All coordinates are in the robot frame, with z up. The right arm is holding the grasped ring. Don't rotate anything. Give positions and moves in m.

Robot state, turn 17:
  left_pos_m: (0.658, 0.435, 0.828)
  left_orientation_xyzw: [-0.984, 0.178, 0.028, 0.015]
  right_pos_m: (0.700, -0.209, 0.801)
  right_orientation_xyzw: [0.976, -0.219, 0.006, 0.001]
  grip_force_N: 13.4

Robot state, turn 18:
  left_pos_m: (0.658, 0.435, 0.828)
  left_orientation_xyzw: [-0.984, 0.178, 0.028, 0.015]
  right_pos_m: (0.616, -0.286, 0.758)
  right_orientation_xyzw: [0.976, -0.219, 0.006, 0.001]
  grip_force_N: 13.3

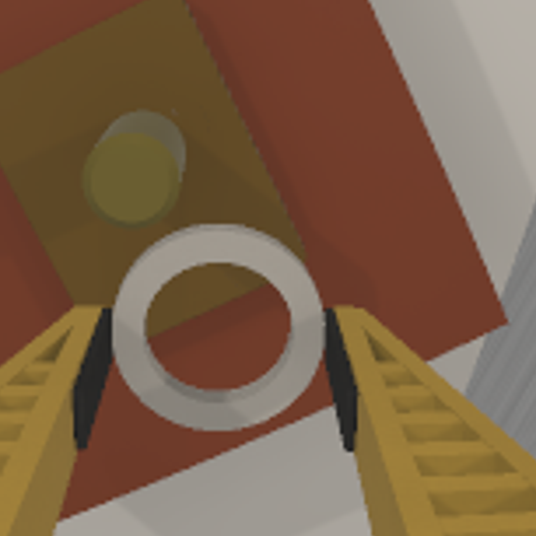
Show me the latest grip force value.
13.3 N
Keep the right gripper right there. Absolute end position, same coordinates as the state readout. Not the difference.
(0.616, -0.286, 0.758)
